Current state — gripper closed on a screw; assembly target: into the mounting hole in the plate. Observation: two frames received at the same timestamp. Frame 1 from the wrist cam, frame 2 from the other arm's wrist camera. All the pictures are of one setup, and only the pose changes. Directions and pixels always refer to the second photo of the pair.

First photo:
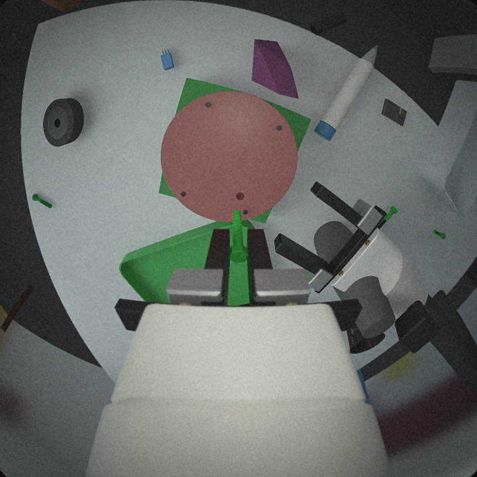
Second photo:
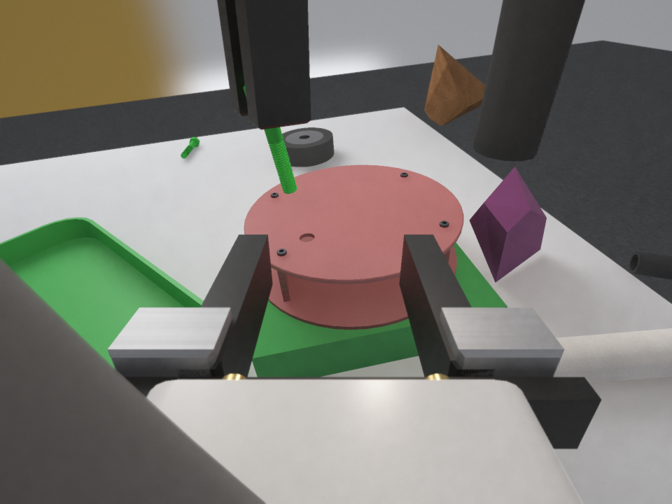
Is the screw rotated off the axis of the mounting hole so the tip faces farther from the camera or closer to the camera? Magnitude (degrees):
4° farther

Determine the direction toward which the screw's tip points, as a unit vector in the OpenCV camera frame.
[0.17, 0.74, 0.66]

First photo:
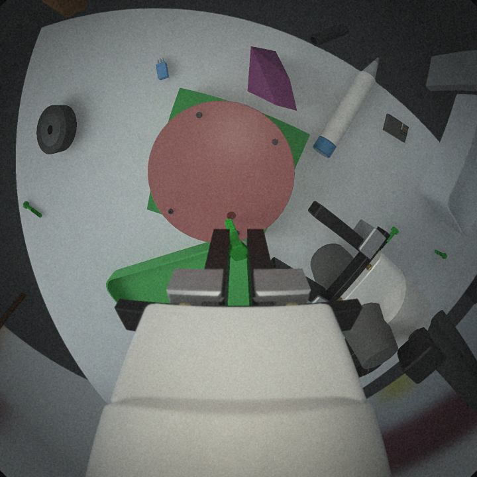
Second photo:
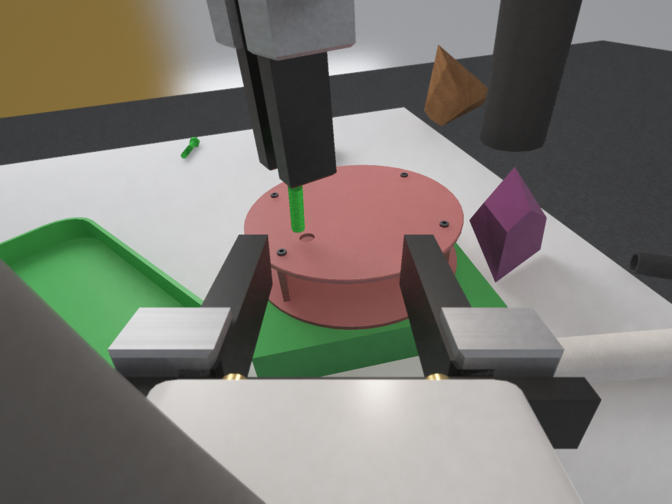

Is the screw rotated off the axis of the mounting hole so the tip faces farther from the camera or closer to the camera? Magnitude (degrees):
9° farther

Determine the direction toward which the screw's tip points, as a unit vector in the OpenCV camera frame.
[-0.02, 0.70, 0.71]

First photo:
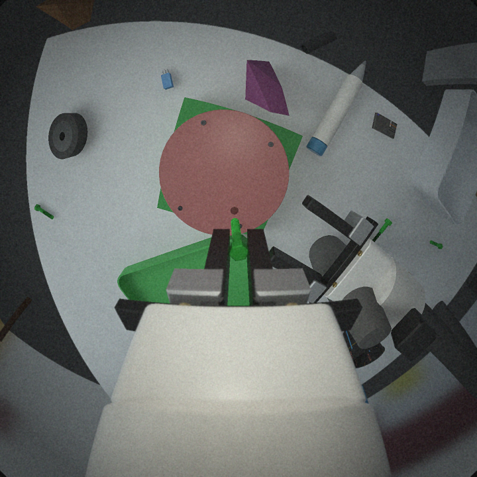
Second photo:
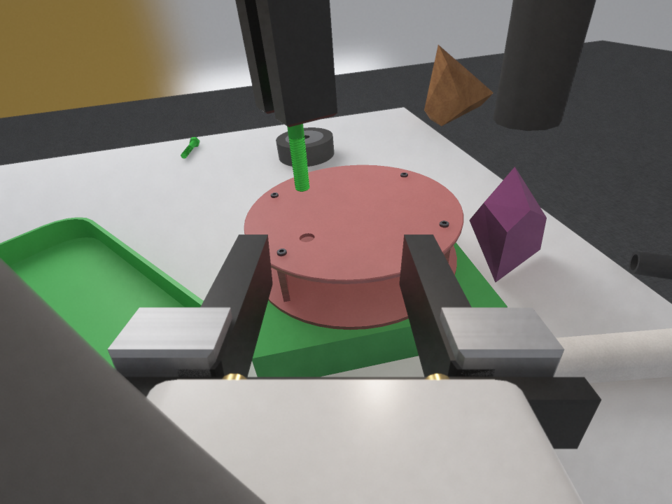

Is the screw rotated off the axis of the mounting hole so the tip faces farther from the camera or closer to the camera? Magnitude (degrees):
4° farther

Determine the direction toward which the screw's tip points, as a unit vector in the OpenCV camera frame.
[0.04, 0.76, 0.65]
